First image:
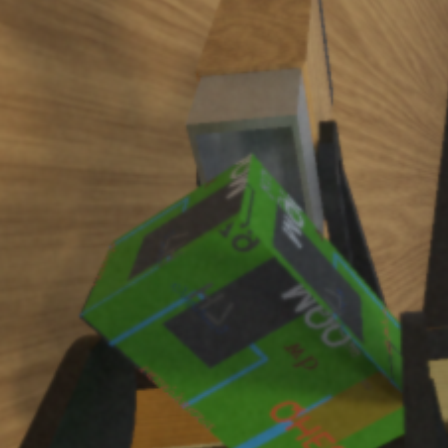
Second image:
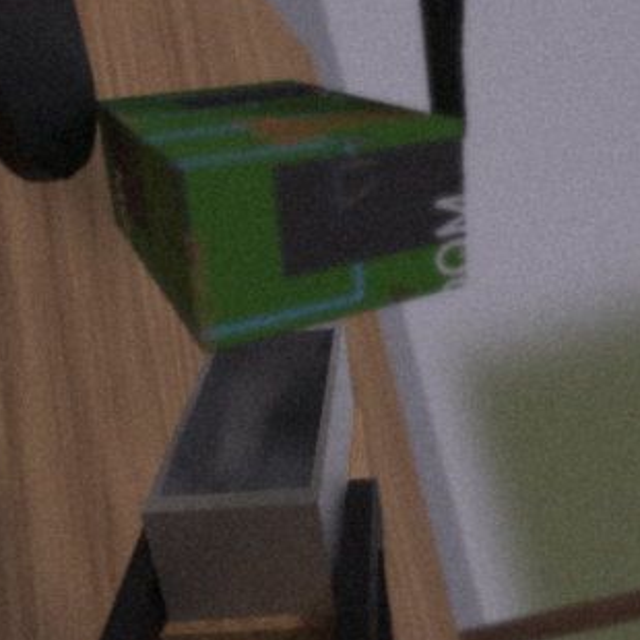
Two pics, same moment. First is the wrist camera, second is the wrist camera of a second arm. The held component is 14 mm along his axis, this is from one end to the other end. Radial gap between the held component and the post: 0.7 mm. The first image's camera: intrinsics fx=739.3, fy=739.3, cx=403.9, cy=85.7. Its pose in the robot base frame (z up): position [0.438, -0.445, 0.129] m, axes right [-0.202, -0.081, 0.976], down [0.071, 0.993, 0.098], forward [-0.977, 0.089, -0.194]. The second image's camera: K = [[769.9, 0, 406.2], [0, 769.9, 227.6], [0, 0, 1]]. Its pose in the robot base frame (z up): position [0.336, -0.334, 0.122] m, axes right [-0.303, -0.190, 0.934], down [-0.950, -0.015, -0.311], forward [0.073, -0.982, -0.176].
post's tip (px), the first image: (258, 204)
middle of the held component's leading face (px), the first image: (272, 293)
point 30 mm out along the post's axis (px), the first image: (235, 360)
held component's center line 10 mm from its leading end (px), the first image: (267, 346)
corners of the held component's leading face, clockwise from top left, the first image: (112, 240), (252, 152), (415, 340), (289, 410)
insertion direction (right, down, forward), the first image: [-0.07, -0.51, 0.86]
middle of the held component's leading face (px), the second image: (265, 251)
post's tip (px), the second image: (259, 400)
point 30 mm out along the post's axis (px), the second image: (212, 139)
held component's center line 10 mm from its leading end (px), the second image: (254, 153)
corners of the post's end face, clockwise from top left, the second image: (217, 328), (343, 320), (318, 502), (140, 513)
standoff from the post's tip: 18 mm
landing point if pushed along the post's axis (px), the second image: (290, 403)
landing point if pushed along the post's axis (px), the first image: (282, 207)
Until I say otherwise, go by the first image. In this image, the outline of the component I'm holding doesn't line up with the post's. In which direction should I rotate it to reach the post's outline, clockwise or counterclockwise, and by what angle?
Clockwise, 29°.
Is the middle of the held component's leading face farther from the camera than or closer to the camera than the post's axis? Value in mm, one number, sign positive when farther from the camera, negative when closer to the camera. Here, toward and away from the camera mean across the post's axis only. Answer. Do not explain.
0
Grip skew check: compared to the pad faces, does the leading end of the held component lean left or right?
left
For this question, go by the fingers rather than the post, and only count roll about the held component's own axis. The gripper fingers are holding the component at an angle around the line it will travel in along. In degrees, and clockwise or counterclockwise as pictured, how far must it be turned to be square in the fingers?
29 degrees, clockwise
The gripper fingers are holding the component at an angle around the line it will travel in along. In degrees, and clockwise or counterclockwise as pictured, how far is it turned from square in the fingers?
29 degrees, counterclockwise
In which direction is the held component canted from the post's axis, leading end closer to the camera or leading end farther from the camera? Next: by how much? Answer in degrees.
6° farther
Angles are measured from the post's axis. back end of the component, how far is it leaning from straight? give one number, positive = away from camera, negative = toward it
-6°
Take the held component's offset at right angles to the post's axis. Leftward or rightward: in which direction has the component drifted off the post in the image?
Rightward
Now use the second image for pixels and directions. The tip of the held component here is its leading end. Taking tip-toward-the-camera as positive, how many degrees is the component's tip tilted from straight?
5 degrees
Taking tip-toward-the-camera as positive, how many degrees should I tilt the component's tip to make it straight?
-5 degrees
